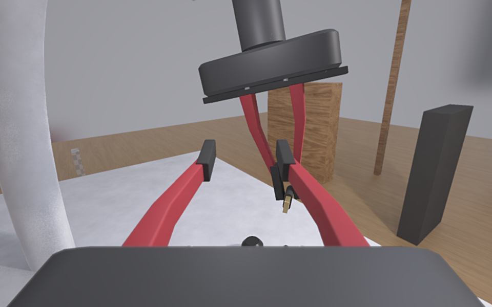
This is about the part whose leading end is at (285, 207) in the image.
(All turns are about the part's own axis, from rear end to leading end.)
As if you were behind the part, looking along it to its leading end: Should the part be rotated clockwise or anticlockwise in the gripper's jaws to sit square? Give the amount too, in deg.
clockwise, 19°
